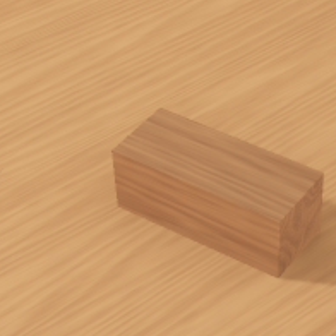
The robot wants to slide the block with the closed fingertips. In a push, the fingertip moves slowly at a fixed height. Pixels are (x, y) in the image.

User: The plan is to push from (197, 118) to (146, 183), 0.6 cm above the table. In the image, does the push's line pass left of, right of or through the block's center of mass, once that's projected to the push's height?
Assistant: Left of it

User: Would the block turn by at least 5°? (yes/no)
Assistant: yes
